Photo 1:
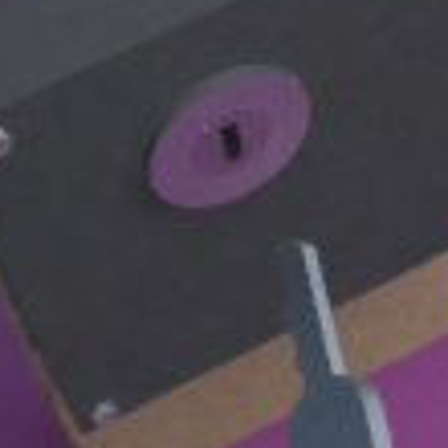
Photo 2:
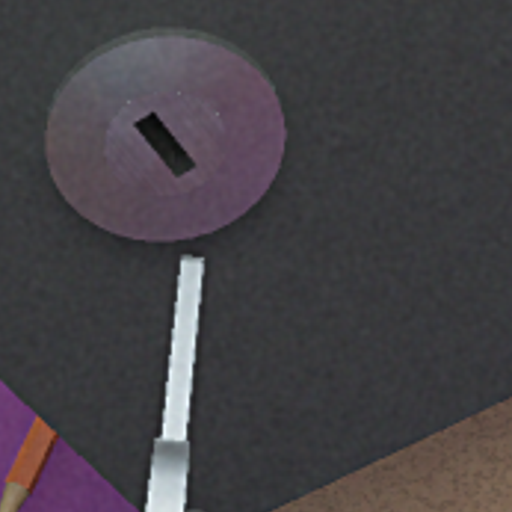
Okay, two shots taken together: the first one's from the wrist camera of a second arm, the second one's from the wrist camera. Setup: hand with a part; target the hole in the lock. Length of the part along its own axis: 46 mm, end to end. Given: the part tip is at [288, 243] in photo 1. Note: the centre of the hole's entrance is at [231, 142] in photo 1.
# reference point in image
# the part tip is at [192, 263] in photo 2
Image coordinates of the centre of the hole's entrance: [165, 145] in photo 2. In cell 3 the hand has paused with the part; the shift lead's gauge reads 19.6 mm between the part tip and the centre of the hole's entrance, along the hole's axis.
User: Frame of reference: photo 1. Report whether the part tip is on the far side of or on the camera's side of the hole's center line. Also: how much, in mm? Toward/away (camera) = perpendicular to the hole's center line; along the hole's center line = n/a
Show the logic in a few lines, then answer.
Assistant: Photo 1: tip at [288, 243], hole at [231, 142]
Photo 2: tip at [192, 263], hole at [165, 145]
Let g be the gap along the axis, d the offset away from photo 1's camera, and s the offset to the right in photo 1
s ≈ -1.0 mm
In photo 1 it looks 18.0 mm out along the axis: 0.81 g + 0.58 d = 18.0
In photo 2 it looks 1.6 mm across the axis (right is positive): 0.67 d + 0.74 s = 1.6
Solving: g = 19.7 mm, d = 3.5 mm
So: far side, 3.5 mm

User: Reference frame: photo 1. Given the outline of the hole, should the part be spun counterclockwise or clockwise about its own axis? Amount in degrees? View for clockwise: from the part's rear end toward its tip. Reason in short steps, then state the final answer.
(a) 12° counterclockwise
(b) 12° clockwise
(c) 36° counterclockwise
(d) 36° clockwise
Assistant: Across its tip, its midline runs from [282, 242] to [294, 243]
Matched to the hole, that would run from [281, 244] to [296, 241]
So it's rolled about 36° clockwise
So: c

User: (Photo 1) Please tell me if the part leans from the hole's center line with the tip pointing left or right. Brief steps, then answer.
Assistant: Tip at [288, 243]
30 mm back along its center line: [330, 414]
If it were straight, that would be at [380, 384]
The difference has a component of 58.7 px left
At about 6.46 px/mm, that's 58.7 / 6.46 = 9.1 mm
Its rear end leans asin(9.1 / 30) = 18° that way, so its tip points right
So: right

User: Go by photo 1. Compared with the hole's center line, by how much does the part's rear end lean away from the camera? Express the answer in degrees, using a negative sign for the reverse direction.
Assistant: +5
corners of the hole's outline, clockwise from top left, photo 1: [219, 128], [236, 120], [243, 156], [227, 164]
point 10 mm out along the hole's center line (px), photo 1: [260, 186]
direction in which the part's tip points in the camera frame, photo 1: [-0.23, -0.94, 0.27]
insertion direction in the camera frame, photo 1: [-0.49, -0.79, 0.37]
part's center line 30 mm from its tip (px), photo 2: [167, 504]
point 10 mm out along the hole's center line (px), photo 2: [170, 192]
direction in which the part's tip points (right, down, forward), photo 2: [0.11, -0.84, 0.54]
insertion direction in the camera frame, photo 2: [-0.04, -0.66, 0.75]
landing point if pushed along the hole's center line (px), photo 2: [180, 166]
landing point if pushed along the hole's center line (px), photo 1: [233, 157]

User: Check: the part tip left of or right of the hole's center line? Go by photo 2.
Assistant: right

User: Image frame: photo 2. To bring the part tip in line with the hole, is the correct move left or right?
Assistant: left
